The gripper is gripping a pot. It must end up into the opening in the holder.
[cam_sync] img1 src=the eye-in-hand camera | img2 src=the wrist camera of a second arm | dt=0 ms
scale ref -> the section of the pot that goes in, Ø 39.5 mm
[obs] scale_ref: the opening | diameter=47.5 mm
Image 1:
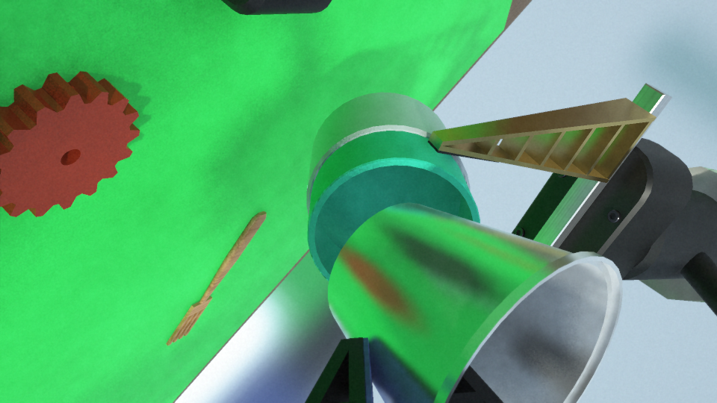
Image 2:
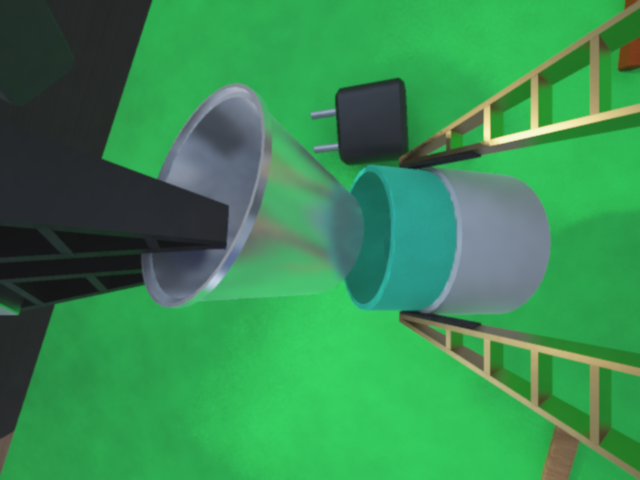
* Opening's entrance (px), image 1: (394, 237)
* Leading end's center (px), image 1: (388, 268)
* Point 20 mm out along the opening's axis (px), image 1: (400, 278)
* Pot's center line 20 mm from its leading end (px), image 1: (439, 308)
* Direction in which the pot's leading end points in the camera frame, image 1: [-0.58, -0.39, 0.71]
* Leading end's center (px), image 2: (319, 238)
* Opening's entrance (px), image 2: (362, 237)
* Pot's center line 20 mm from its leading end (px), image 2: (276, 223)
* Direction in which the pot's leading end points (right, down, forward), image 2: [0.68, 0.25, 0.69]
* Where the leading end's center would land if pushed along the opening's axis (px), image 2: (359, 240)
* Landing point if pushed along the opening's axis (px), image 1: (384, 237)

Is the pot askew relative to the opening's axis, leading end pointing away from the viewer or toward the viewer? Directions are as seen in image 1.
Toward

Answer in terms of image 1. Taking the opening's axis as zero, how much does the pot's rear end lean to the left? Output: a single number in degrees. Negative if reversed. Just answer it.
-33

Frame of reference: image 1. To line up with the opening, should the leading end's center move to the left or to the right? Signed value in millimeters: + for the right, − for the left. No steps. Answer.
2.8

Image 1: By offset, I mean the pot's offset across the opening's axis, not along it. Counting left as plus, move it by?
-2.8 mm

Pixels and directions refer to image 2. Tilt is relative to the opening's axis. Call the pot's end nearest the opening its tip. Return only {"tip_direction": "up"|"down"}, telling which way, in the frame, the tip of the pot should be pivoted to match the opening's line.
{"tip_direction": "up"}

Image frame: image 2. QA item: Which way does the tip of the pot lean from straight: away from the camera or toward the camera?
The tip leans 31° away from the camera.

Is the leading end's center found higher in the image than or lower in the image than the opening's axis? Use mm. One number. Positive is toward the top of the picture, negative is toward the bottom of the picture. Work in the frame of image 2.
-1.3
